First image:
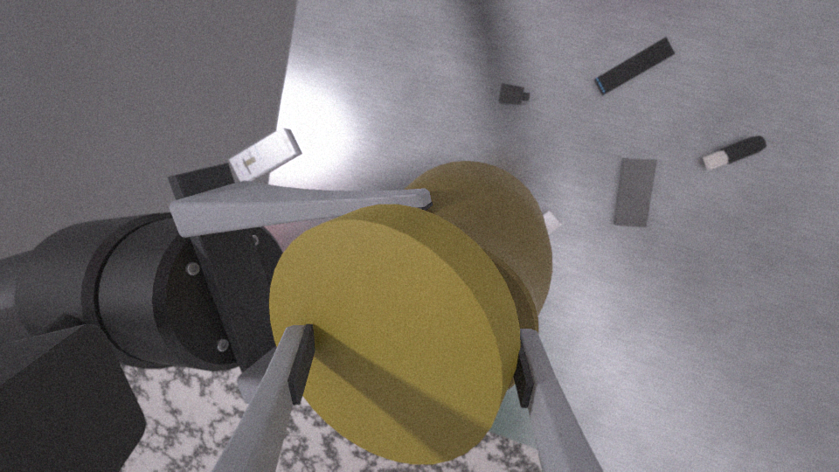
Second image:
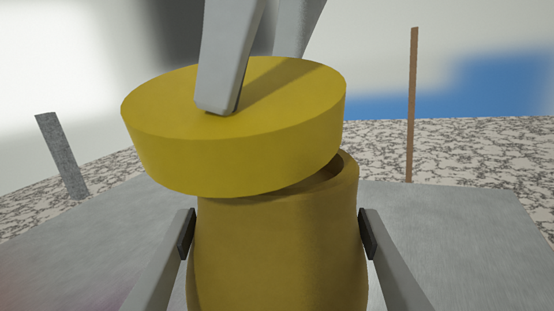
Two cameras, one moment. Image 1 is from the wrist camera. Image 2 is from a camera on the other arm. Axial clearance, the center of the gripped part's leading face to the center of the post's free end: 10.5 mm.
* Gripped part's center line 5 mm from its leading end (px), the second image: [241, 116]
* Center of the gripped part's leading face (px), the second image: [243, 132]
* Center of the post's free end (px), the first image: [438, 329]
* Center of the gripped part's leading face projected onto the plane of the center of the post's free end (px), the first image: [412, 298]
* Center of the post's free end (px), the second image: [276, 158]
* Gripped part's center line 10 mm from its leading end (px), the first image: [381, 338]
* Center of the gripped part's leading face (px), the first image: [402, 318]
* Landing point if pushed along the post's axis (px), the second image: [245, 164]
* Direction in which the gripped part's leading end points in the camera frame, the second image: [0.06, 0.82, 0.56]
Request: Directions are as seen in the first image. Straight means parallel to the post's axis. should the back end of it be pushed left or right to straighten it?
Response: right
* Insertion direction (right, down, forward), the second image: [0.00, 0.94, 0.35]
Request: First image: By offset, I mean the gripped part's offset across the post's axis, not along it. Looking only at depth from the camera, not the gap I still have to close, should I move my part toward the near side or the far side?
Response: Toward the far side.
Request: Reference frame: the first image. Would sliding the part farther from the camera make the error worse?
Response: No
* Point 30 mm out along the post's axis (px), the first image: [414, 408]
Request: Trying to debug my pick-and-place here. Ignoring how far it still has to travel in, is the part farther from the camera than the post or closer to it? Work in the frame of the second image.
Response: Closer
